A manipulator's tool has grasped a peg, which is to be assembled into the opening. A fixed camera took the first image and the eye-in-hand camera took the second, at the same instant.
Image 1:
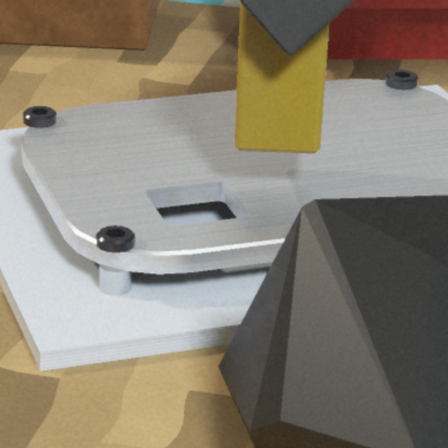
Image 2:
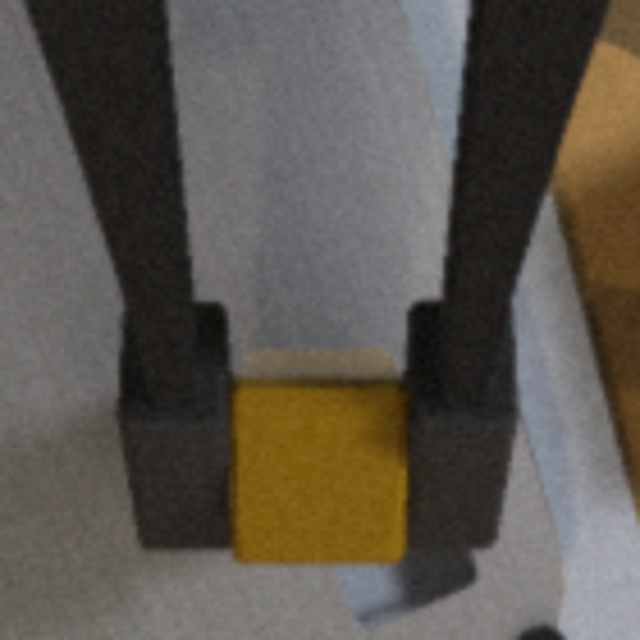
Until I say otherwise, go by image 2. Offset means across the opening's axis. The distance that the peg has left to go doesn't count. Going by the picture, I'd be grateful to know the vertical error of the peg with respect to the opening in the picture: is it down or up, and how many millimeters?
Up, 12.3 mm

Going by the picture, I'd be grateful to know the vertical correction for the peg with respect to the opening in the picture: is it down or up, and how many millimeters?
Down, 12.3 mm

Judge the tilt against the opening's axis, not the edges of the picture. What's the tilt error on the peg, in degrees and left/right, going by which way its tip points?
8° right

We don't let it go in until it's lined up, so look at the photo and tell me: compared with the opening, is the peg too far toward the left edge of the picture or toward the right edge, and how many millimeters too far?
Toward the left edge, 9.6 mm

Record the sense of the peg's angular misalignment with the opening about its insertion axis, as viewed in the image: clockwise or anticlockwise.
clockwise

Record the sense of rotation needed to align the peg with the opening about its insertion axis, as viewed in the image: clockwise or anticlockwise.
anticlockwise
